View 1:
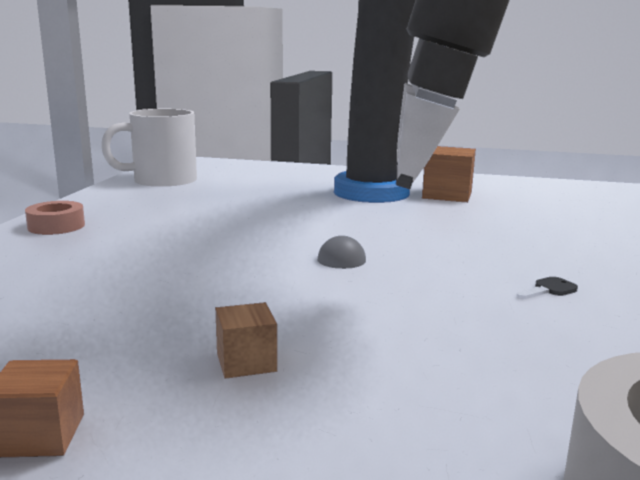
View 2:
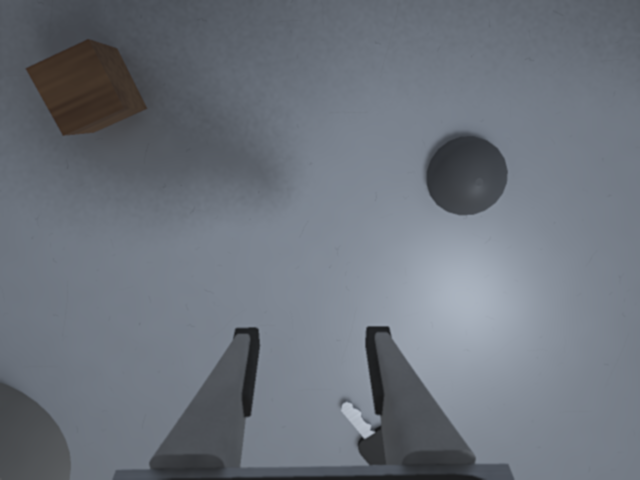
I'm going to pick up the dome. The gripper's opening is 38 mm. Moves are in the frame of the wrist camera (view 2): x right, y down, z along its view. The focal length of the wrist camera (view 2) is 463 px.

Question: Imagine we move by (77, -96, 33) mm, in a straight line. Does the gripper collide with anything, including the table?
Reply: No

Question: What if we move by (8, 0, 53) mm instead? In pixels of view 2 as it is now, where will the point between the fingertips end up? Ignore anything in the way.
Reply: (330, 313)

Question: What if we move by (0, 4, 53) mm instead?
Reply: (314, 320)

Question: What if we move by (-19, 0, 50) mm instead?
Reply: (273, 314)

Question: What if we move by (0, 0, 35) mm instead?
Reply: (313, 319)

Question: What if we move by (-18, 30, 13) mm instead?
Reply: (268, 407)

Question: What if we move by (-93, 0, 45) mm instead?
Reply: (111, 315)

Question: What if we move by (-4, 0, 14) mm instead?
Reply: (304, 328)
